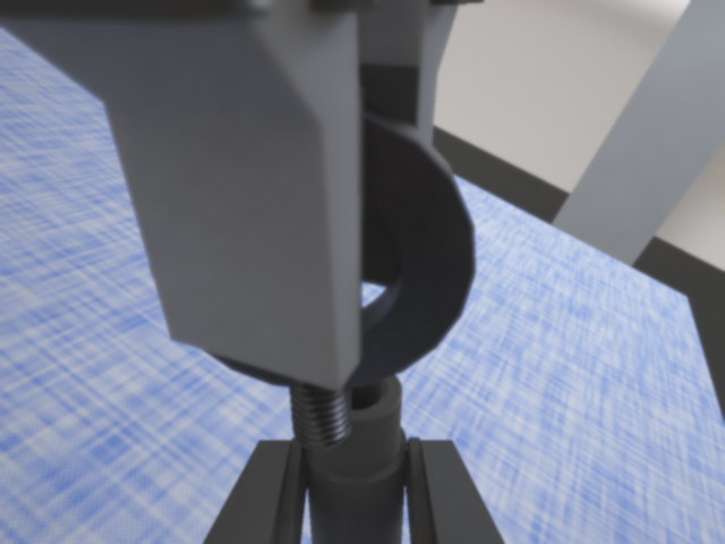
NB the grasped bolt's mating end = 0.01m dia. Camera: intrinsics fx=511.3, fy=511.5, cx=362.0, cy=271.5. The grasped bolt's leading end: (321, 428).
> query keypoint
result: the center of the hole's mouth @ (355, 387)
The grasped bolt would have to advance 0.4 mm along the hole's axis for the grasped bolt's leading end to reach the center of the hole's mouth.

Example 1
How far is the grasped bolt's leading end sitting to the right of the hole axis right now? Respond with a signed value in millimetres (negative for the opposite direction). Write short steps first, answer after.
Leading end at (321, 428), hole at (355, 387)
Gap along the axis ≈ 0.4 mm
Pushed straight in, it lands at (322, 430)
Its miss has a component of 34.6 px to the left
Scale that way ≈ 5.65 px/mm
Offset = 34.6 / 5.65 = 6.1 mm
=> -6.1

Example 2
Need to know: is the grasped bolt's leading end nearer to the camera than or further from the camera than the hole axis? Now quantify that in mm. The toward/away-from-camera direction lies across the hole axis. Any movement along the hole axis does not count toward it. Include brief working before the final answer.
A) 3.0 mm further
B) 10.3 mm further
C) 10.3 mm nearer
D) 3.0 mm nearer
Leading end at (321, 428), hole at (355, 387)
Gap along the axis ≈ 0.4 mm
Pushed straight in, it lands at (322, 430)
Its miss has a component of 41.5 px nearer to the camera
Scale that way ≈ 4.01 px/mm
Offset = 41.5 / 4.01 = 10.3 mm
=> C
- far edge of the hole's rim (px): (354, 369)
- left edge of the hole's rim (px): (327, 388)
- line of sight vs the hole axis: 49 degrees
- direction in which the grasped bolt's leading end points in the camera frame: [-0.01, 0.86, 0.52]
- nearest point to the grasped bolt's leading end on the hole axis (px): (355, 385)
